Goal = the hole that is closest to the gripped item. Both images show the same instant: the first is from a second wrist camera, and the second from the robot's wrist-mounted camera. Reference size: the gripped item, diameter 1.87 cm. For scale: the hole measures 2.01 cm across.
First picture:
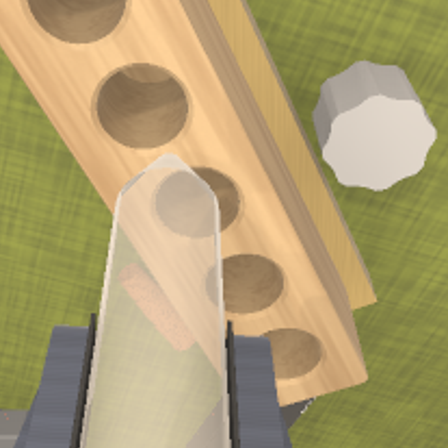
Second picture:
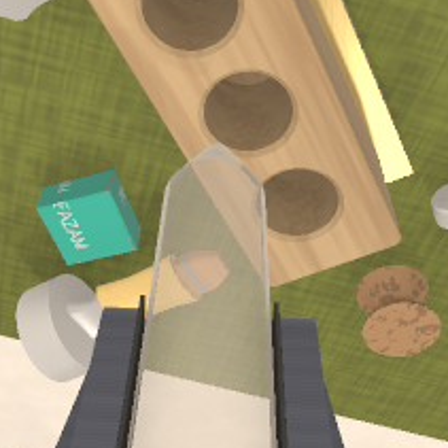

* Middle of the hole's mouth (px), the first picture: x=141, y=111
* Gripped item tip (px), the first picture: x=169, y=163
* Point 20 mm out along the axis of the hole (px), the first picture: x=136, y=159
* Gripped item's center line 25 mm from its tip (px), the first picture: x=165, y=239
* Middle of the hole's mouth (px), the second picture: x=247, y=115
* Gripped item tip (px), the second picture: x=216, y=153
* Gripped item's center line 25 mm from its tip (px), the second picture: x=213, y=228
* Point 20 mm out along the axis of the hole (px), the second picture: x=248, y=163
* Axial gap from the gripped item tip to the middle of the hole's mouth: 19 mm
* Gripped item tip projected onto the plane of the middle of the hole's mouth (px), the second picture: x=219, y=109
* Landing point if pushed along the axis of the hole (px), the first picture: x=171, y=118

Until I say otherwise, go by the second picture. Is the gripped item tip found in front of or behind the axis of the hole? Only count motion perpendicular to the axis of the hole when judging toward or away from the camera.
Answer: In front

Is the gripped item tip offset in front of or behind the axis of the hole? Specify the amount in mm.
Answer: 2 mm in front

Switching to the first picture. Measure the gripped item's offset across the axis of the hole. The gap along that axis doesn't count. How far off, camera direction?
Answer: 1 mm too far from the camera.

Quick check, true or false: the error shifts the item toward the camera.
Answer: False
